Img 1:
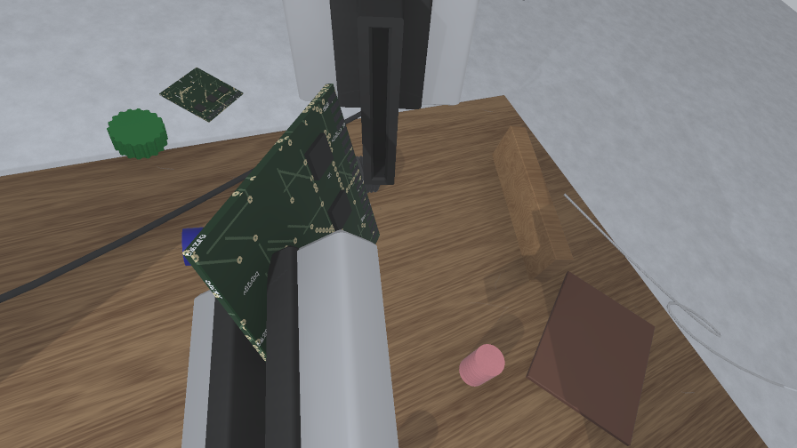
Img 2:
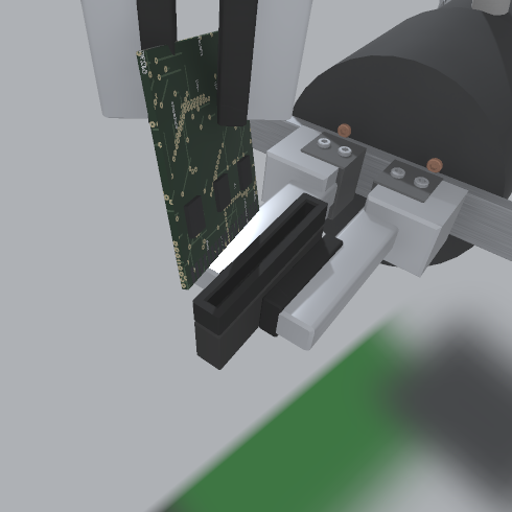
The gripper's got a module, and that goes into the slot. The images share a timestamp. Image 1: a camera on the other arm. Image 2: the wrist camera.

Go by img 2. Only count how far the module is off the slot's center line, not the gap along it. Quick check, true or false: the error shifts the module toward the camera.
True
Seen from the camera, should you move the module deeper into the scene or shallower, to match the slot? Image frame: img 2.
Deeper
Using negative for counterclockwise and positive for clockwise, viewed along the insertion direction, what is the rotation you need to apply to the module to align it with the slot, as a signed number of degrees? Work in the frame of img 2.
+16°
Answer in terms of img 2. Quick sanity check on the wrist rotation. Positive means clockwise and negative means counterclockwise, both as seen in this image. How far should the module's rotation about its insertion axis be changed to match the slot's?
16°
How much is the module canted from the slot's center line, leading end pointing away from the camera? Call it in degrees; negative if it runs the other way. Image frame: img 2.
-20
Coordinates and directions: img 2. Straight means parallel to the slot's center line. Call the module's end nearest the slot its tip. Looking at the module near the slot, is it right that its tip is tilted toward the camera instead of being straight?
Yes
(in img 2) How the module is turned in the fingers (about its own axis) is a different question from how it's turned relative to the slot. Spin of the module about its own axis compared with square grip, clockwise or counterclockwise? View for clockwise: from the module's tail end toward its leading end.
Clockwise
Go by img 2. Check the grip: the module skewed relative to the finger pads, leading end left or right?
Right
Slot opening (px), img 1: [379, 119]
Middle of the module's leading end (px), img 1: [357, 169]
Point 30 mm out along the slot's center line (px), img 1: [377, 239]
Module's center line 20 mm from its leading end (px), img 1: [321, 230]
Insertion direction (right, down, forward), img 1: [-0.02, -0.86, 0.51]
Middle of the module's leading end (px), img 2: [226, 245]
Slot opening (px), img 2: [266, 248]
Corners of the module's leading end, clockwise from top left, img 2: [253, 211], [259, 211], [189, 289], [182, 289]
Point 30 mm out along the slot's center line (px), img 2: [273, 149]
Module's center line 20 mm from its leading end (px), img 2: [214, 163]
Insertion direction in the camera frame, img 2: [0.01, 0.68, 0.74]
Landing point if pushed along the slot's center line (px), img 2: [226, 262]
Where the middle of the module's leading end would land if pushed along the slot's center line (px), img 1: [358, 148]
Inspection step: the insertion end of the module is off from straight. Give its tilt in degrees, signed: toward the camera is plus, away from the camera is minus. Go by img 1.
-11°
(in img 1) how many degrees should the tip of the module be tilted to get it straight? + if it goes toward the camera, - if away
+11°
